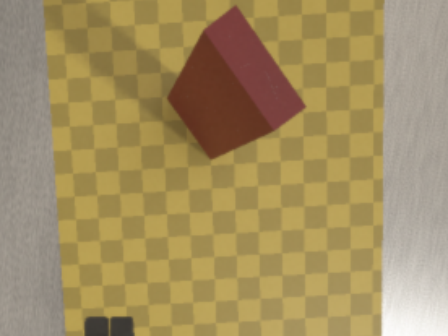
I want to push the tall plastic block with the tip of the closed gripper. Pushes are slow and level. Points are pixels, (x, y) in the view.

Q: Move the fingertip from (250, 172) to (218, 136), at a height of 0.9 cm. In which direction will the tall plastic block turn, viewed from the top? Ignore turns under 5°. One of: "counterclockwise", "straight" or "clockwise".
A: straight
